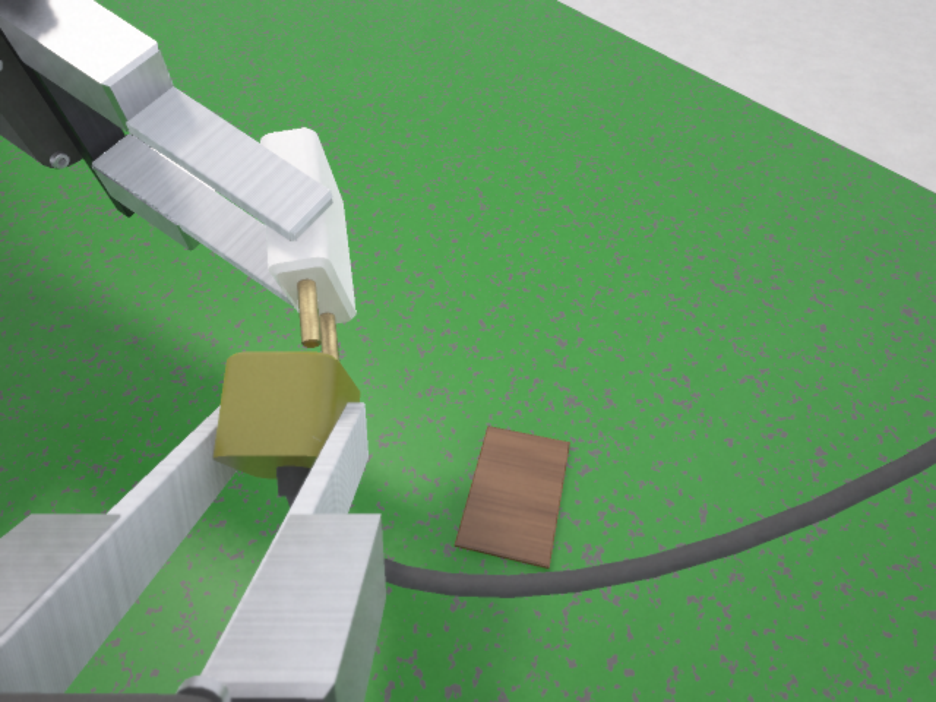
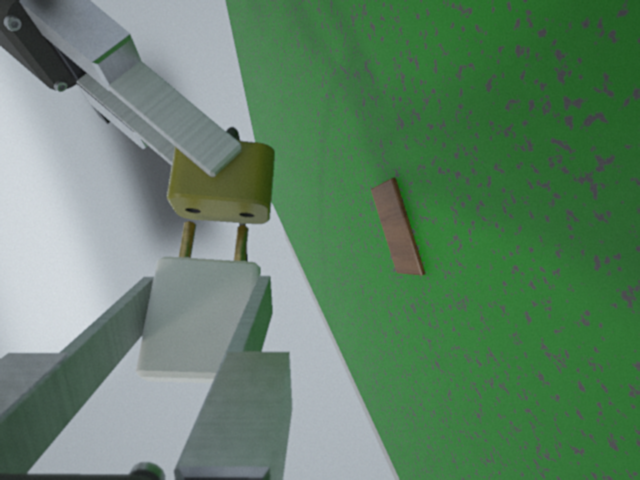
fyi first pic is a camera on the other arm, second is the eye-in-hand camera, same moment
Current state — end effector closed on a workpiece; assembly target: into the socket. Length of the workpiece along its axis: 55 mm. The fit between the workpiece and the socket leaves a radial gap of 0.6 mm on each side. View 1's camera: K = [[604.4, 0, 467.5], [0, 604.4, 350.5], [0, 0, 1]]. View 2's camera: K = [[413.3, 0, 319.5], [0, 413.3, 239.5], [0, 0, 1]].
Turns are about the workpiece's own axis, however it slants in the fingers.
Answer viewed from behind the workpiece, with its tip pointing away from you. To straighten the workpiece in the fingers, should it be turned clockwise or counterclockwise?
Counterclockwise
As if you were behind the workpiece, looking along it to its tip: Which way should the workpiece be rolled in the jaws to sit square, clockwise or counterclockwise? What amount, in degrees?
Counterclockwise, 9.8°
